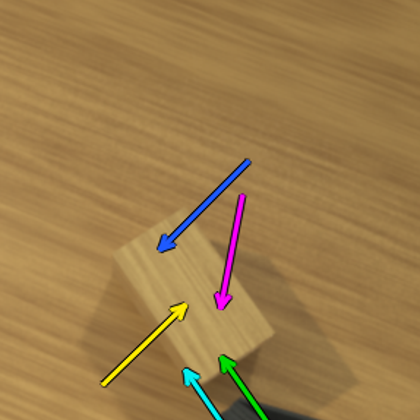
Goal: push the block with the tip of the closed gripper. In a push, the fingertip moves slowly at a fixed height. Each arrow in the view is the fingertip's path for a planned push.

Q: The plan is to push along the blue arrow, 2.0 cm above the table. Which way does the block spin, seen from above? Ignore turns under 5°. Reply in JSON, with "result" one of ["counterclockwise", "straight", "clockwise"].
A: {"result": "counterclockwise"}
